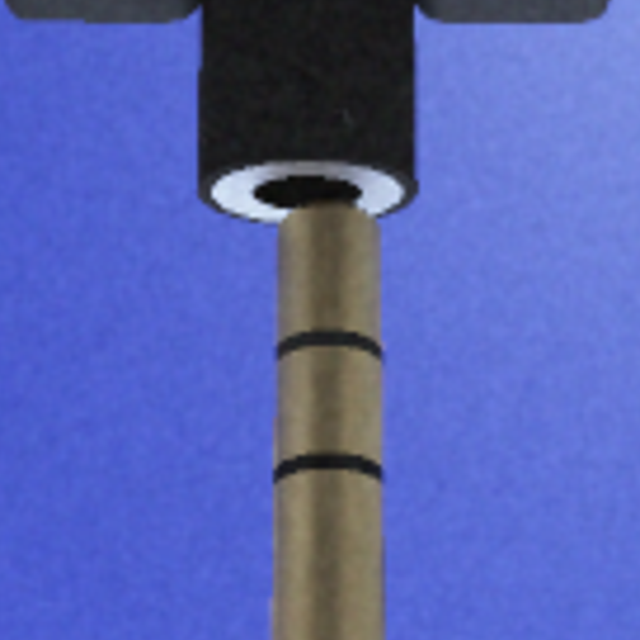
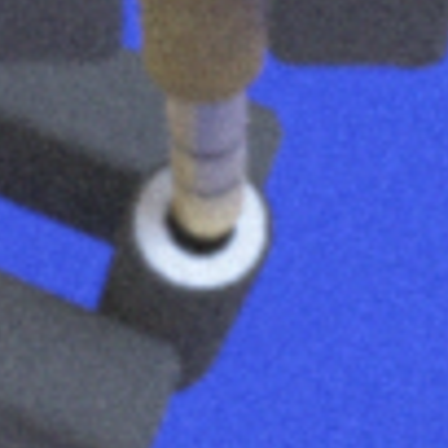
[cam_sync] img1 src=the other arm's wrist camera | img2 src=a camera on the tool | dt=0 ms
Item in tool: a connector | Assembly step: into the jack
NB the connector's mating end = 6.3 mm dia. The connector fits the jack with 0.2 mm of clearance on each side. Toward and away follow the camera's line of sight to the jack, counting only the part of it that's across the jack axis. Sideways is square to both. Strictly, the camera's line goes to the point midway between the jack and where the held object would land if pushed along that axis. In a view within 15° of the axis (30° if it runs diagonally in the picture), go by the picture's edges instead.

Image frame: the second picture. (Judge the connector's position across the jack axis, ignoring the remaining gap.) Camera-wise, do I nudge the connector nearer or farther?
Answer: nearer
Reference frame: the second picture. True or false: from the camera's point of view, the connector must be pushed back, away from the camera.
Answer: False
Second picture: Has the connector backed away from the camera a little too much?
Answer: Yes
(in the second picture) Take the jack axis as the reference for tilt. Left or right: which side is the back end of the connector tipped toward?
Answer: Left
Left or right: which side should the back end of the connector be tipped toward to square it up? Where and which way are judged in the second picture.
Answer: Right
